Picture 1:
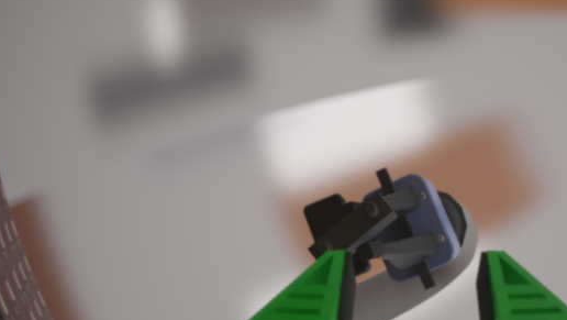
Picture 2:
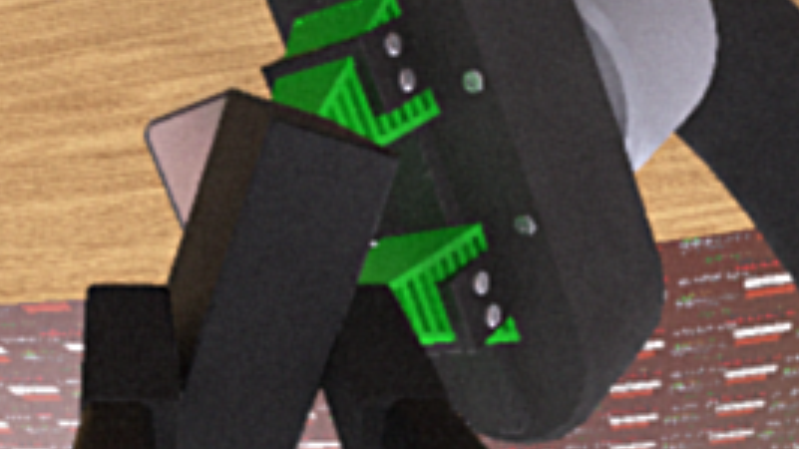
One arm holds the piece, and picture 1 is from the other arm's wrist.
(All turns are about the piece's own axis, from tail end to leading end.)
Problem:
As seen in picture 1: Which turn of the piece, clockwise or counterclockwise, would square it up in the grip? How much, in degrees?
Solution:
Clockwise, 16°
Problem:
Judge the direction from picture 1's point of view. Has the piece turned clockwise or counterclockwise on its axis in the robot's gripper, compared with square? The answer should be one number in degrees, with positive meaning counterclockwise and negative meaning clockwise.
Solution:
16
